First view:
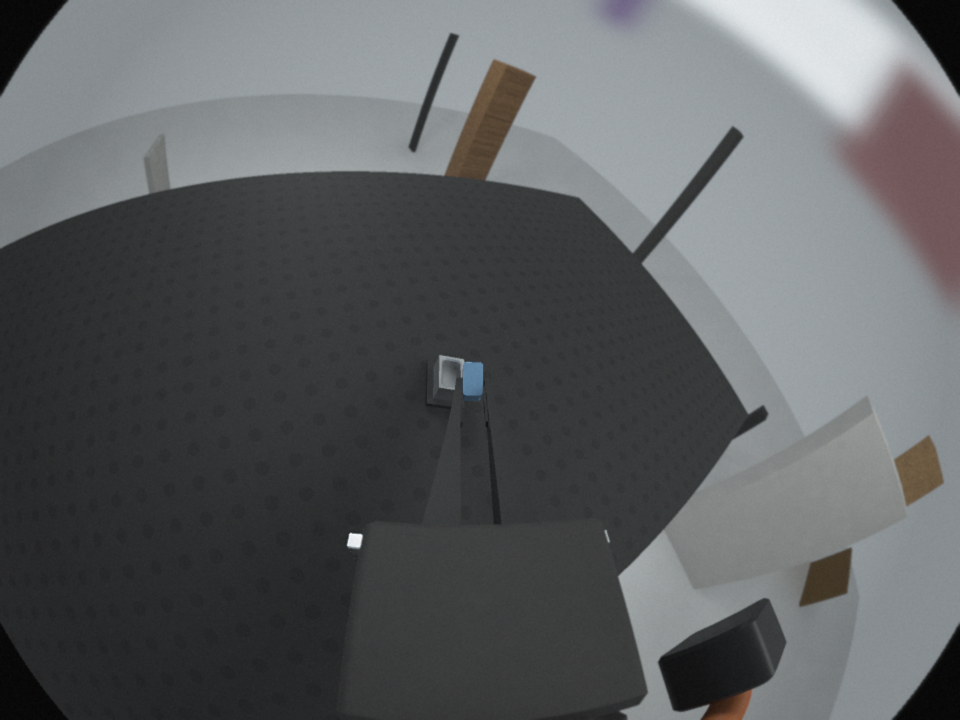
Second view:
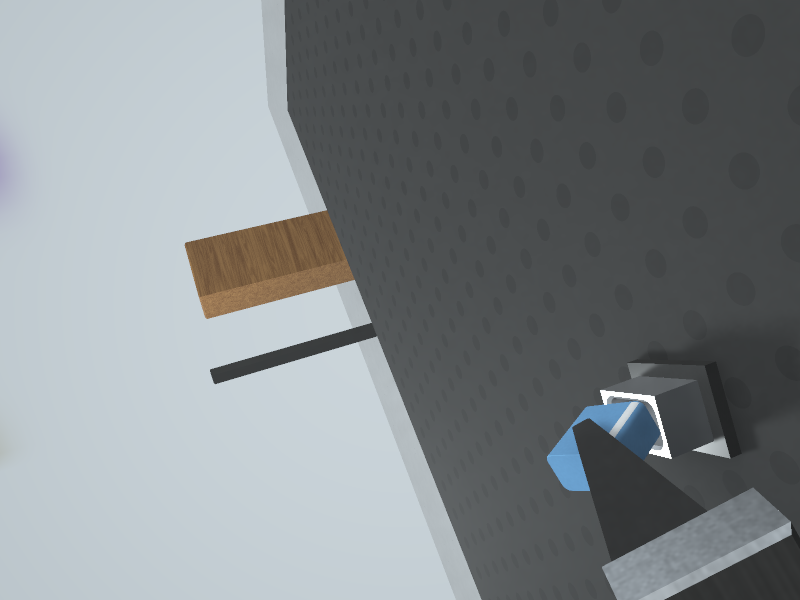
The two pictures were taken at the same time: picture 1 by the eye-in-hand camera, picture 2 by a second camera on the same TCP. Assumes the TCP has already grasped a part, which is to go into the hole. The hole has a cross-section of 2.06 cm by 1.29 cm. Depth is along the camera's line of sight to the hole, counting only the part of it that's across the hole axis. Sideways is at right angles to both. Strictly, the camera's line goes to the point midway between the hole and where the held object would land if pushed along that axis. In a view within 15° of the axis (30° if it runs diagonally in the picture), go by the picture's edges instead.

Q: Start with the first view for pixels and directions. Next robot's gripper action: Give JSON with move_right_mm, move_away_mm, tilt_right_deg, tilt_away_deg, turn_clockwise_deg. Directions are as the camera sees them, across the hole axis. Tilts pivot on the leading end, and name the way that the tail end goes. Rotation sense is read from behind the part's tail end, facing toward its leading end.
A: {"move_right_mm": -14.6, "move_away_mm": 11.5, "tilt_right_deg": 6, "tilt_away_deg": 27, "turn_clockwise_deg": 1}
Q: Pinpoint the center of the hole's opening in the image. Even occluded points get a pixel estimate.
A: (452, 372)
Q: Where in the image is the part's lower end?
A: (471, 385)
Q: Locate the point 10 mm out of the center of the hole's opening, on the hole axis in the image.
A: (456, 364)
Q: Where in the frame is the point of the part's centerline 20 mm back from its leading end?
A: (472, 379)
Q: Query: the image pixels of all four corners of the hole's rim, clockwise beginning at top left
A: (442, 358), (460, 361), (461, 387), (442, 384)
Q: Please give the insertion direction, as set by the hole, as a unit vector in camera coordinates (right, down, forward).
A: [-0.37, 0.55, 0.75]
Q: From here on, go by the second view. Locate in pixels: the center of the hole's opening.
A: (633, 422)
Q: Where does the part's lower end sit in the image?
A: (621, 420)
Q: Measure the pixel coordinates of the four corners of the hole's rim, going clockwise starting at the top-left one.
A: (606, 398), (650, 404), (663, 448), (618, 438)
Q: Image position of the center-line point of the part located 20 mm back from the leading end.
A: (585, 471)
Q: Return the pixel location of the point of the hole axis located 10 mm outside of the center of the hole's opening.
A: (605, 433)
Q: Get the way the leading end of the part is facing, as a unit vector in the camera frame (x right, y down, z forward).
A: [0.64, -0.50, 0.58]
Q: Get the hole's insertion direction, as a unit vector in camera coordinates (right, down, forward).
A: [0.92, -0.26, 0.28]
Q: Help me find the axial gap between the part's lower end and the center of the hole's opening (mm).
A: 14.7 mm
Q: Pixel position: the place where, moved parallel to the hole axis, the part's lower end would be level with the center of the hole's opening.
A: (666, 403)
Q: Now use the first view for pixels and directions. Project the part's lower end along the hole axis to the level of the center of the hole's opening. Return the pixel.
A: (463, 397)
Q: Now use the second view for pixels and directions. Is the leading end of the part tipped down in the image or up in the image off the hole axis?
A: Up
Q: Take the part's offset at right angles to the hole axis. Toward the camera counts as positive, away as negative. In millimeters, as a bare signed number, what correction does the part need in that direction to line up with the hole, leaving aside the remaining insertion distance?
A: -18.5
